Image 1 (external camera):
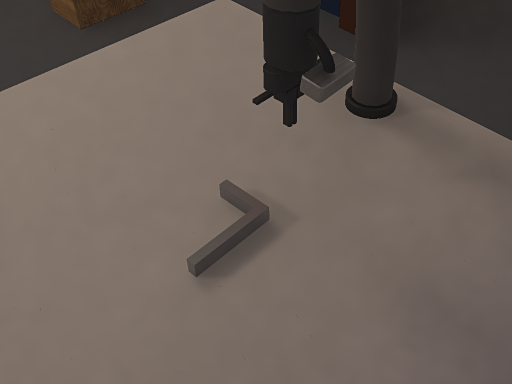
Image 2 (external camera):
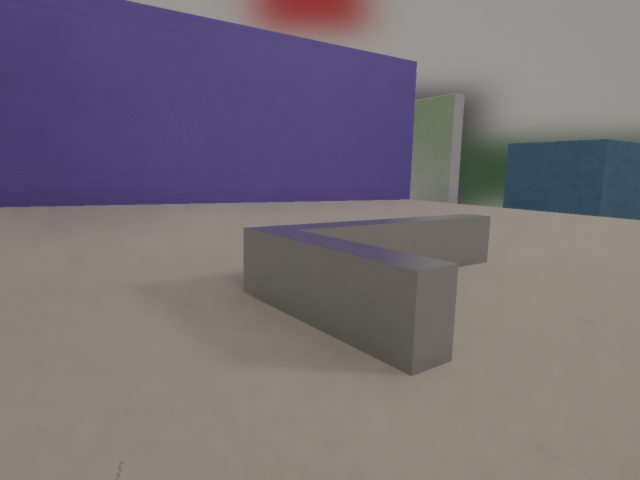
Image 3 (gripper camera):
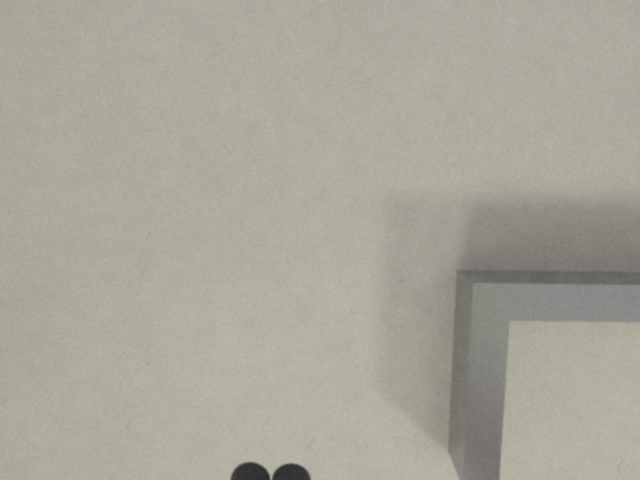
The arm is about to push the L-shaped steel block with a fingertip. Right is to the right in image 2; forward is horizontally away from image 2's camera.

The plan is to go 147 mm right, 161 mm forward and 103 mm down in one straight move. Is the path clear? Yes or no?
Yes
